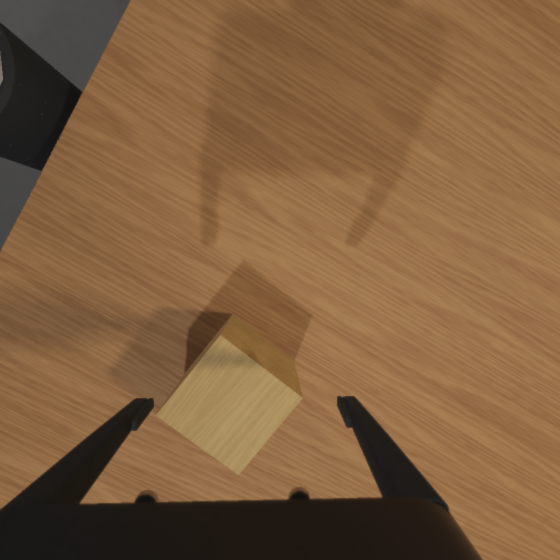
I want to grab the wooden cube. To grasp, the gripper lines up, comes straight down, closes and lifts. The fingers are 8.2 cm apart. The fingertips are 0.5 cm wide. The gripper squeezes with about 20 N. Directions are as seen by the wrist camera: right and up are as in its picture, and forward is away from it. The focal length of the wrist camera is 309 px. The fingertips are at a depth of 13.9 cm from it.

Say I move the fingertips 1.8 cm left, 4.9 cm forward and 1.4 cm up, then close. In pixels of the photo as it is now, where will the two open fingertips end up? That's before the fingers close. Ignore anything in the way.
(156, 347) and (292, 346)

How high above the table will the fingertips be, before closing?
5.5 cm

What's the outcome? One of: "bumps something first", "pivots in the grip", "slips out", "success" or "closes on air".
slips out
